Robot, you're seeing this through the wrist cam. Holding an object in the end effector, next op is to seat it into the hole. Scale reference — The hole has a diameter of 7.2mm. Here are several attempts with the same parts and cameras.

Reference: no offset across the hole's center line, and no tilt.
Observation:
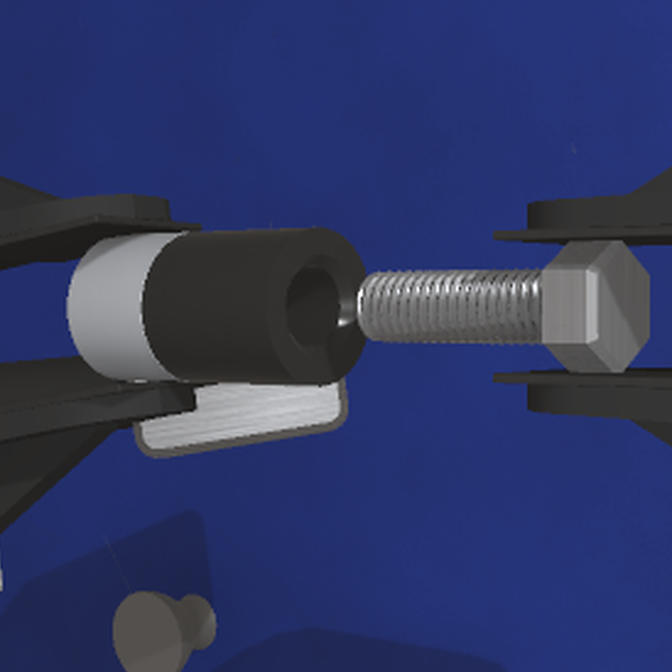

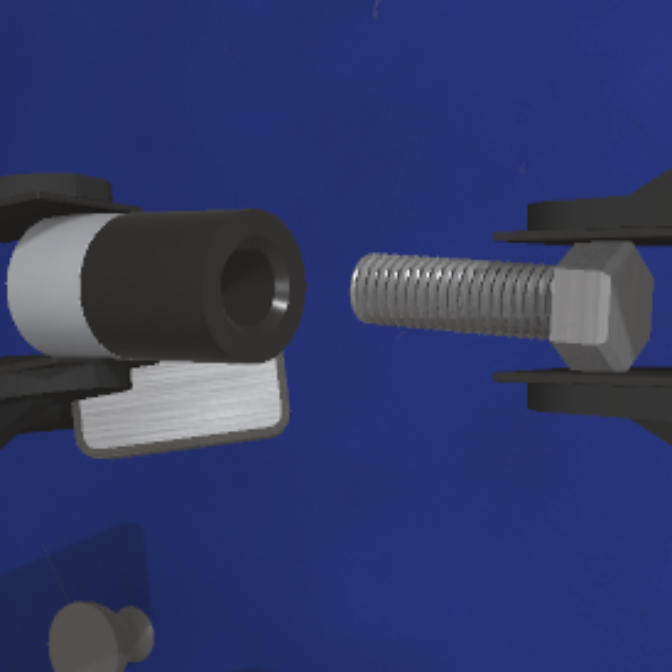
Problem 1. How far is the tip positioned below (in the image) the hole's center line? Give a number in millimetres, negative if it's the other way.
0
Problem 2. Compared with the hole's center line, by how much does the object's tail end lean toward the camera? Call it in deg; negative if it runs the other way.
-3.8
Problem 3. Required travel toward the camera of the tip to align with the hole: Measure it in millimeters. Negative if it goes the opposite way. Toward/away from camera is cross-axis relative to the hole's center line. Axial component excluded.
-1
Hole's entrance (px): x=256, y=286
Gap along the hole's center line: 13 mm

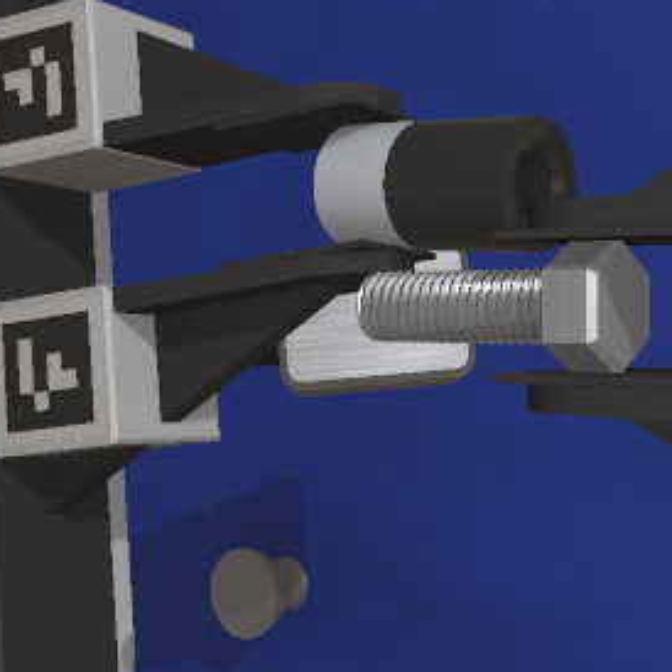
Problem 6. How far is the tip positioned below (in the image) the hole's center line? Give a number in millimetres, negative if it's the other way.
+11
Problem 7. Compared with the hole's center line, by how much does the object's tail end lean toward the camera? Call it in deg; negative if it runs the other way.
-1.7
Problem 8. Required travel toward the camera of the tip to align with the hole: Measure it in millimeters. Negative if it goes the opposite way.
-28
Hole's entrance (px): x=539, y=184
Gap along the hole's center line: 2 mm

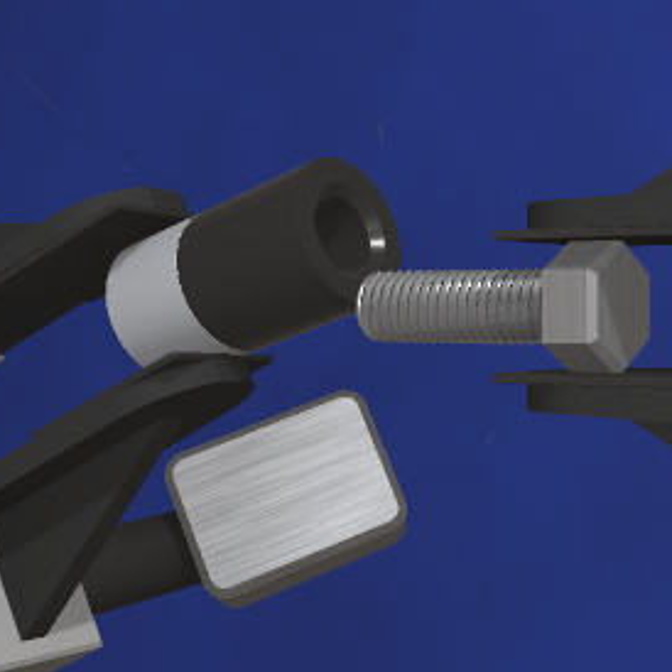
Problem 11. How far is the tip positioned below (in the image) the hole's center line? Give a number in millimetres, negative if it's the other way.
+7
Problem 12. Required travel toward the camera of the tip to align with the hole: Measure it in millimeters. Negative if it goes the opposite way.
-5
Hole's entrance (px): x=350, y=230
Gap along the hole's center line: 3 mm

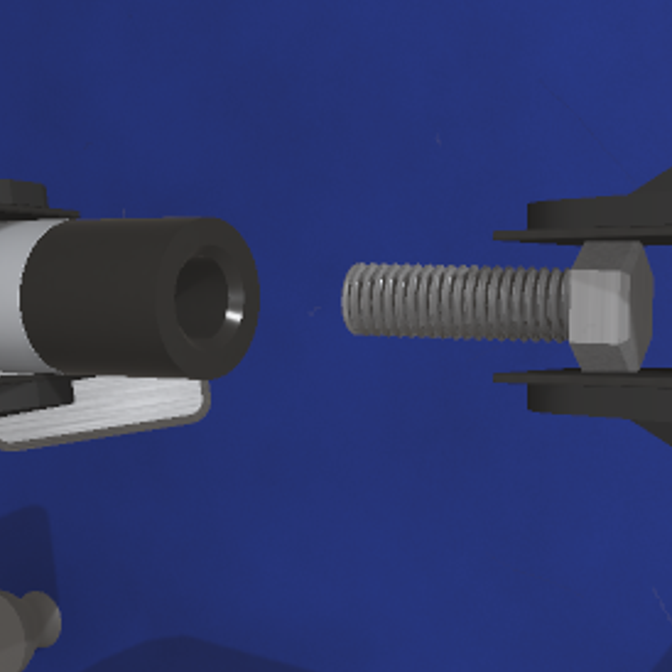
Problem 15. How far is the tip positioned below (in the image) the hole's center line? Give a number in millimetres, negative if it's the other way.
0
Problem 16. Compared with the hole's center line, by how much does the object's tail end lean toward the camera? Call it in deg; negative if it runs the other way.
-9.6
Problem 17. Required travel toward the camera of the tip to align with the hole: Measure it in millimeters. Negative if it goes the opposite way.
+2
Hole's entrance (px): x=210, y=298
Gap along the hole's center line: 13 mm

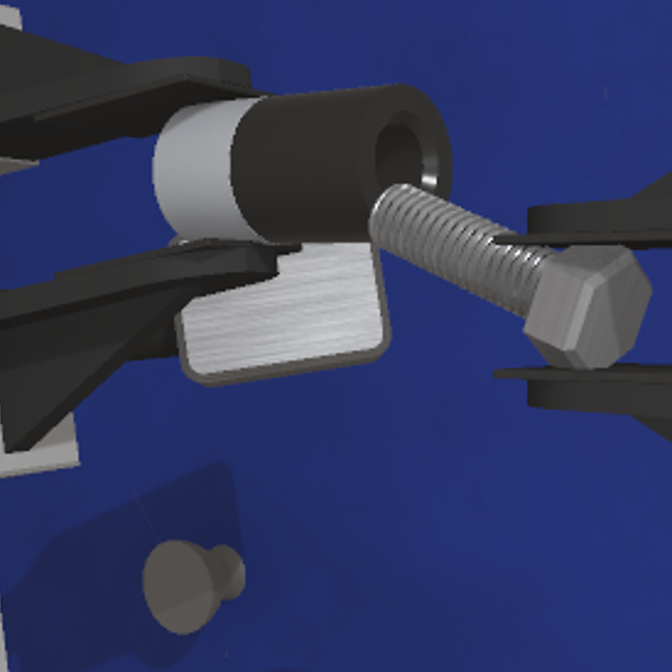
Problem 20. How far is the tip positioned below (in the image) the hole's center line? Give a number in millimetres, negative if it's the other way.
+4
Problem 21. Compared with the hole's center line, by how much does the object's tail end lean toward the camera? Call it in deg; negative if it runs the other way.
+5.5
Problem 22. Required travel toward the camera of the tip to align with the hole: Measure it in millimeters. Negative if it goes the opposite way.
-5
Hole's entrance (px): x=407, y=162
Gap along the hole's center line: 2 mm

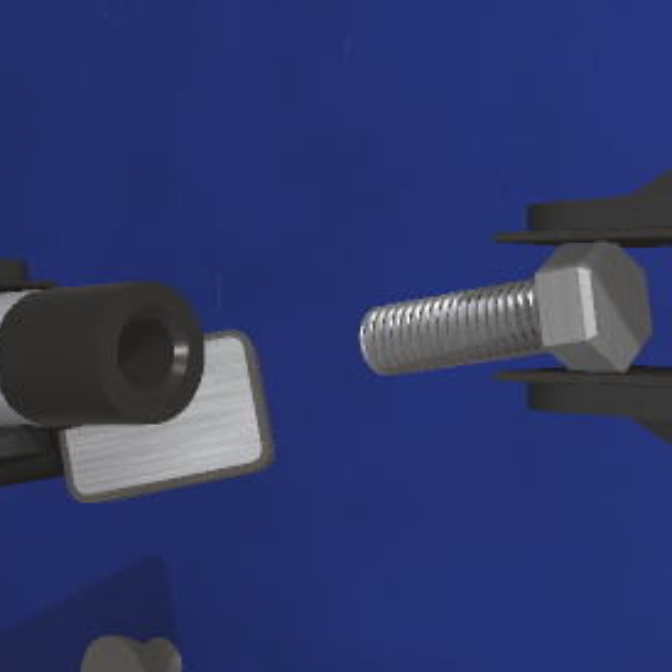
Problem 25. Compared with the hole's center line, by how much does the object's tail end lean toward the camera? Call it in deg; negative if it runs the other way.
+1.0
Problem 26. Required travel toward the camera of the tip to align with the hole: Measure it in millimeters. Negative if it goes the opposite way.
-2
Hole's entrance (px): x=152, y=352
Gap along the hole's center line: 29 mm

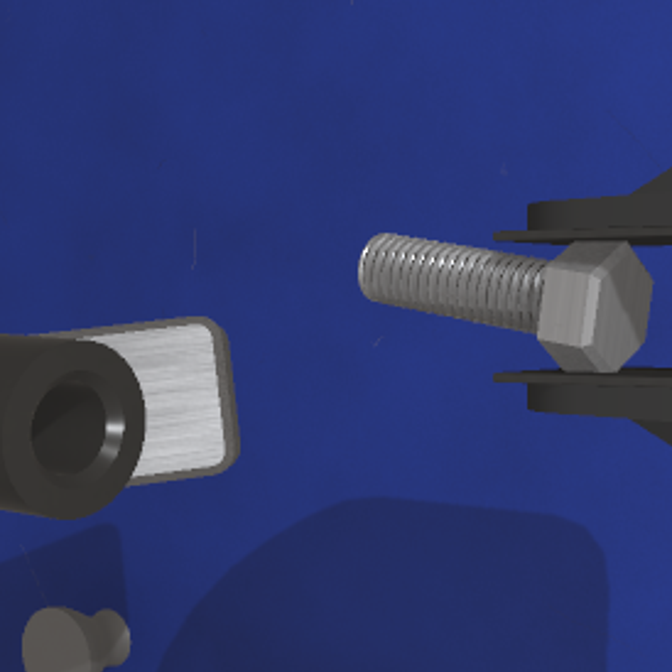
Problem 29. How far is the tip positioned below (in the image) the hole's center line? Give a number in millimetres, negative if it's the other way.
-15
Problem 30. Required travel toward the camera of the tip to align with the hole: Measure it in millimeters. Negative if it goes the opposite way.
+20
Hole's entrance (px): x=77, y=429
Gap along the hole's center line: 12 mm
